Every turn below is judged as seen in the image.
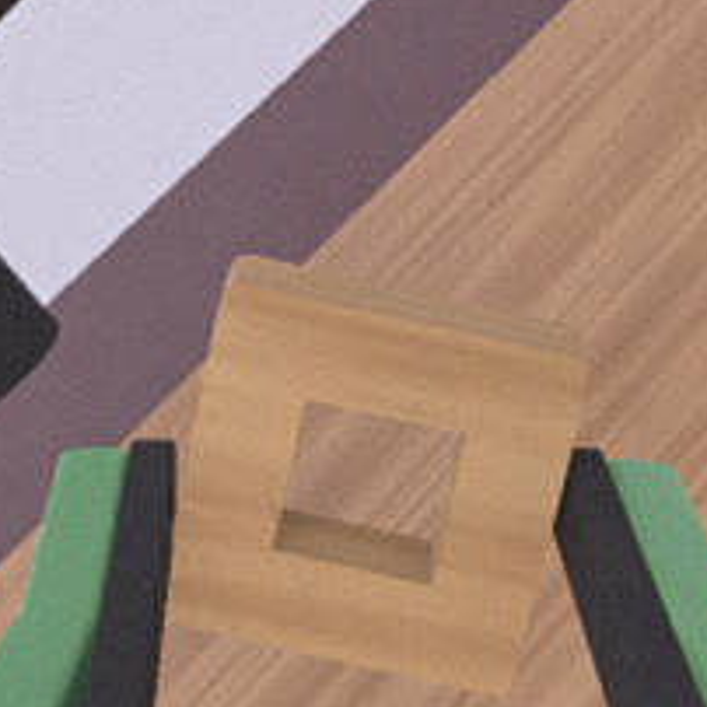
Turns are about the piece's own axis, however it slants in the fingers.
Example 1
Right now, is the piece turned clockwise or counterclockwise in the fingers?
clockwise
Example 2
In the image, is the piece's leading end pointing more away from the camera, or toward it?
away
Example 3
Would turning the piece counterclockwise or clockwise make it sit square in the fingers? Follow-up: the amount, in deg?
counterclockwise, 10 degrees
